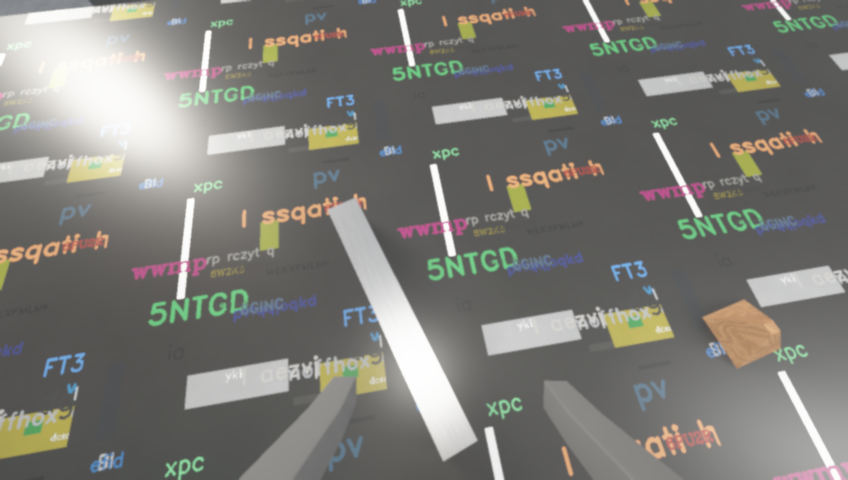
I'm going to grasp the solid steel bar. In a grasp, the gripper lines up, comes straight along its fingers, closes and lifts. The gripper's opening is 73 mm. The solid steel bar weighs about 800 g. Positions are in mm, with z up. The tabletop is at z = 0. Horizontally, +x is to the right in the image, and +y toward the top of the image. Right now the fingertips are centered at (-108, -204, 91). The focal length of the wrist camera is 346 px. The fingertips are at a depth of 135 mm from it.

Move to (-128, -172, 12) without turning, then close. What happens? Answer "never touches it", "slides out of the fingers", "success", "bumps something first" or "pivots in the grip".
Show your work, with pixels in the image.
Open fingertips: (351, 333) and (466, 335)
Their height above the table: 12 mm
Way in: clear.
The fingers overlap it by 23 mm from their tips.
Width at the pads: 33 mm
Once gripped, the pads press on it about 30° from head-on.
Weight: about 800 g
Center of mass: (395, 315)
That's more twist than the pads can resist.
Answer: pivots in the grip
